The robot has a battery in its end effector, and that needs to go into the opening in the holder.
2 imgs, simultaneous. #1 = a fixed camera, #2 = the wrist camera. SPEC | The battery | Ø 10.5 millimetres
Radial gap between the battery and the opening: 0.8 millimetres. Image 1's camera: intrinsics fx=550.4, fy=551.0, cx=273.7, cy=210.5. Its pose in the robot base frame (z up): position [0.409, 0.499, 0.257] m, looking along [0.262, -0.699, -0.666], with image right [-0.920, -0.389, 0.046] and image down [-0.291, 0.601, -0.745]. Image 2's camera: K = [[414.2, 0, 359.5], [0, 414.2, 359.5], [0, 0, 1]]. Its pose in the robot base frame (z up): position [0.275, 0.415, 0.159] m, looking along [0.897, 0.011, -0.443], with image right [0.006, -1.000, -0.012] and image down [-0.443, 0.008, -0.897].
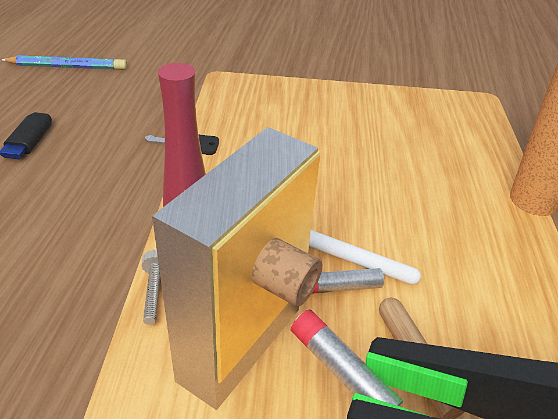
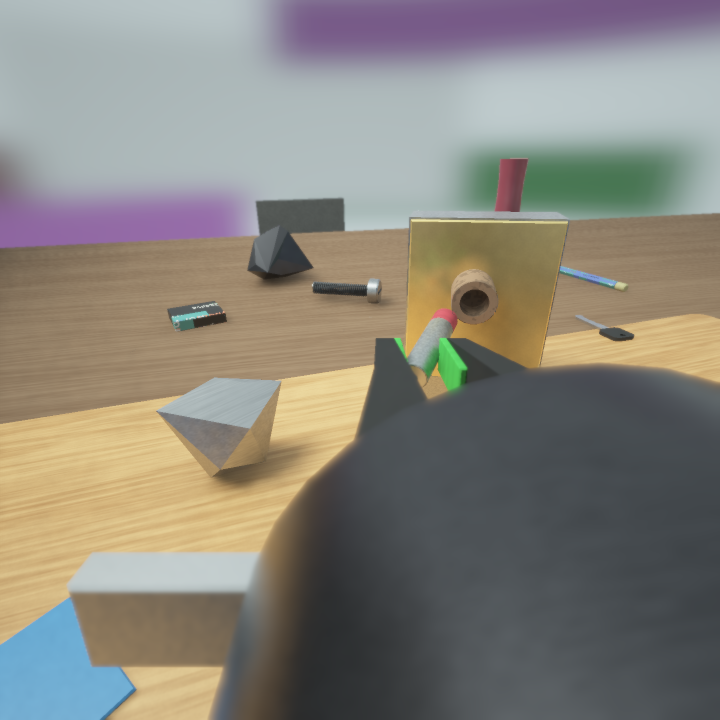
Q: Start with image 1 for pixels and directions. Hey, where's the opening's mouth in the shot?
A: (309, 283)
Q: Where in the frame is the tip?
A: (300, 319)
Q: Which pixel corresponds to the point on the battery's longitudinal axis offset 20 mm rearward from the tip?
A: (340, 359)
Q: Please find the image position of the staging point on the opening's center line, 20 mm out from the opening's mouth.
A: (357, 309)
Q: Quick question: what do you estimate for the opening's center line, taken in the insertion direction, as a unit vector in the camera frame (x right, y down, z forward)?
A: [-0.83, -0.40, 0.39]
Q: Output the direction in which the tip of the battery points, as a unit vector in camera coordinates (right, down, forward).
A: [-0.67, -0.61, 0.43]
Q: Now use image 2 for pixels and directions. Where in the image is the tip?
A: (445, 319)
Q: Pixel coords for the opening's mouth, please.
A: (474, 303)
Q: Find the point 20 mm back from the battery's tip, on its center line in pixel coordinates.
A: (432, 342)
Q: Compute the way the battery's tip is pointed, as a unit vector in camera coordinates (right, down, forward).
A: [0.41, -0.53, 0.74]
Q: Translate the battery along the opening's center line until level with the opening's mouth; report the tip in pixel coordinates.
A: (445, 316)
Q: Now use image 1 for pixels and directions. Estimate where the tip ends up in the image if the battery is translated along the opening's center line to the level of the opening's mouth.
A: (291, 314)
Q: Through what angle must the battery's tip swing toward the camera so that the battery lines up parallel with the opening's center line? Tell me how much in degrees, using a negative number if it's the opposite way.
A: 1
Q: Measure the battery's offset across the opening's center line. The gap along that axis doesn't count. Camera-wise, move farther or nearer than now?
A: Farther
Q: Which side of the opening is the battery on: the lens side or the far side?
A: the lens side
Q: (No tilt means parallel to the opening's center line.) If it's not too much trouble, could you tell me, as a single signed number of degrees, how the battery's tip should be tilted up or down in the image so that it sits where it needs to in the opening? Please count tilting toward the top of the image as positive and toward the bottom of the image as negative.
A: -15°
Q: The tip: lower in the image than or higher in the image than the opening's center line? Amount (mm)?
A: lower, 13 mm
